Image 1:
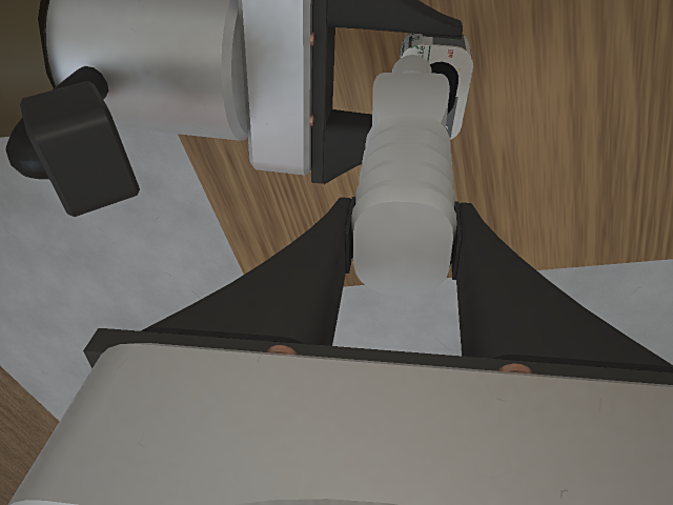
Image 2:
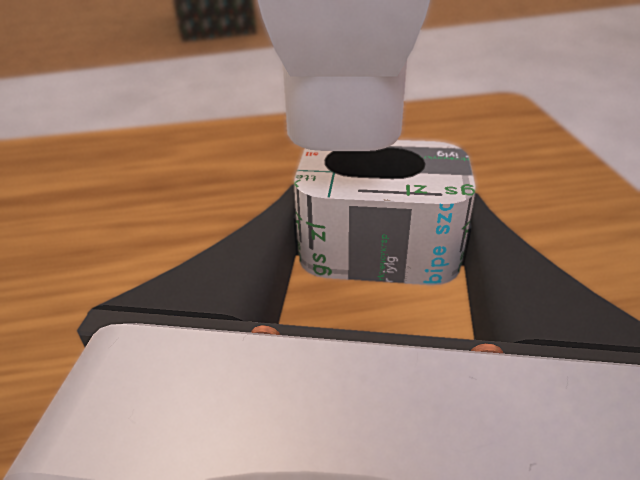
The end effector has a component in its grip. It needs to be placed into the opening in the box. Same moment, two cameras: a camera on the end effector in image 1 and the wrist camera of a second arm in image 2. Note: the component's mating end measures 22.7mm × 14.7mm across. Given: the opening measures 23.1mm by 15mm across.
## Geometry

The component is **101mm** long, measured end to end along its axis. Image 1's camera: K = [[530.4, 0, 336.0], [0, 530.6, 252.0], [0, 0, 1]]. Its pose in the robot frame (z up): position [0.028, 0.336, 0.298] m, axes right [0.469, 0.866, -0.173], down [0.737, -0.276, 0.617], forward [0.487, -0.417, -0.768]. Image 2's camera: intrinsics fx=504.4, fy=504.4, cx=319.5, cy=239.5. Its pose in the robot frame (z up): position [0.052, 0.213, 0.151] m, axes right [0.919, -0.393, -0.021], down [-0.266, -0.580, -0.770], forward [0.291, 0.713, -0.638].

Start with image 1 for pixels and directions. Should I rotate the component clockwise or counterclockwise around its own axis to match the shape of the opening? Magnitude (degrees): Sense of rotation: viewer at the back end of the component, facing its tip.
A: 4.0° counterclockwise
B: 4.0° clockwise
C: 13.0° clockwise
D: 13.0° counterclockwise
B

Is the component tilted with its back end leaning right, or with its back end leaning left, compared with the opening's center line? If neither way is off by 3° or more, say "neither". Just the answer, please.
neither

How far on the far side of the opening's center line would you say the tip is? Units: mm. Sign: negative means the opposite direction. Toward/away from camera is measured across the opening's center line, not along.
-7.5

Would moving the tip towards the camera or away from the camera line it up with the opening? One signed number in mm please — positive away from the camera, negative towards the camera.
7.5

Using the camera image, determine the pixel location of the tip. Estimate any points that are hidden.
(411, 84)

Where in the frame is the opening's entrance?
(437, 91)

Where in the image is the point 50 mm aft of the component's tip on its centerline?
(407, 146)

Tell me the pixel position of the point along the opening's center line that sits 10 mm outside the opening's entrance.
(438, 100)

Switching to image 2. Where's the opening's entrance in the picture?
(374, 161)

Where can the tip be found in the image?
(343, 134)

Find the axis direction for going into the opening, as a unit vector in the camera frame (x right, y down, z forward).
[0.02, 0.80, 0.60]

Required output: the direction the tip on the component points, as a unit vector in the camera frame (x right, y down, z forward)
[0.02, 0.80, 0.60]

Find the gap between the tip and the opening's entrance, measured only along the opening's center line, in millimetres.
11.7 mm

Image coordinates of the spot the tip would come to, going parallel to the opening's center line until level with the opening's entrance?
(343, 185)

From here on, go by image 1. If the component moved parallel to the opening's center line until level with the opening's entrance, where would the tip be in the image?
(411, 73)
